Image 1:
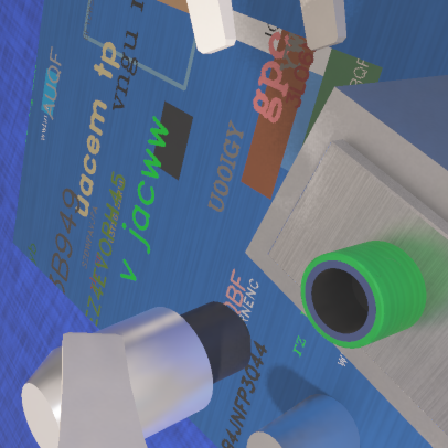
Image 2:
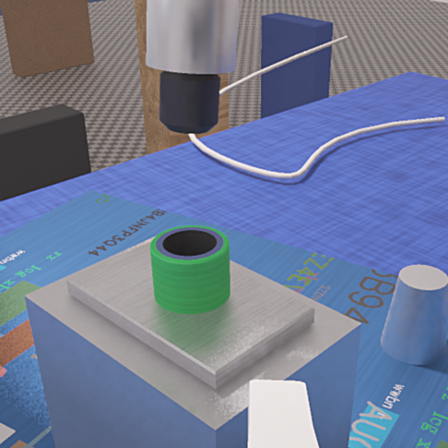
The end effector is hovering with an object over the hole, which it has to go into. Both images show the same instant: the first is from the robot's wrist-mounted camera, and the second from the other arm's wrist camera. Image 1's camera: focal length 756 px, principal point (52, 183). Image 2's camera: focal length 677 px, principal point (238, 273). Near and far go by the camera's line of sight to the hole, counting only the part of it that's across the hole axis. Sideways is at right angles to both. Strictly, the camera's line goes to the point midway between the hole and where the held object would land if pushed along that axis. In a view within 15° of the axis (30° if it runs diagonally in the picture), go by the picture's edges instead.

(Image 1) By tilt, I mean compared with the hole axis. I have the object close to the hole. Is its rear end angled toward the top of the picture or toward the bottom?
Bottom
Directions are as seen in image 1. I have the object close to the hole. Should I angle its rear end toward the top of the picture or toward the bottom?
Top
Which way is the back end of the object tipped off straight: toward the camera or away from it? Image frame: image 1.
The back end is tipped away from the camera.
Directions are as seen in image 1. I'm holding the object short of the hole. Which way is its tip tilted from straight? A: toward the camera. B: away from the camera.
A
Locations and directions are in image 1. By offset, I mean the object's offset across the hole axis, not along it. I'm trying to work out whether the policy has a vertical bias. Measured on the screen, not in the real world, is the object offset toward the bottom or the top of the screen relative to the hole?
Top
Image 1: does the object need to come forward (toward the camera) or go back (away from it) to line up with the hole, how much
forward, 0.9 mm
